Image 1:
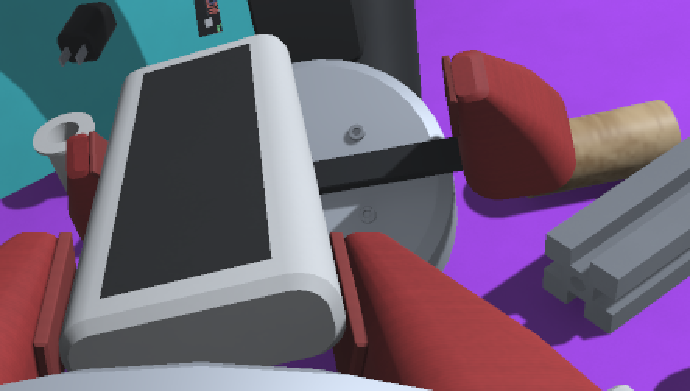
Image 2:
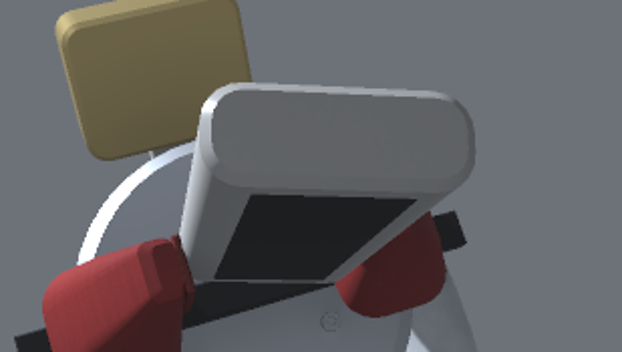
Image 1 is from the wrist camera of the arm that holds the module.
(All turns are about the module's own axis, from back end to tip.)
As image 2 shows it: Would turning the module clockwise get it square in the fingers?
No

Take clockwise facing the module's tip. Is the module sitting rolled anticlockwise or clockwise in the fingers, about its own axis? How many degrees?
17° clockwise

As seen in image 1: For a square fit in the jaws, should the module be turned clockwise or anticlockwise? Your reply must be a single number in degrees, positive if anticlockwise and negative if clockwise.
-17

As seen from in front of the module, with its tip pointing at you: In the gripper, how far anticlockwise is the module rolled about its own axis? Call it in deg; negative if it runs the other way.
-17
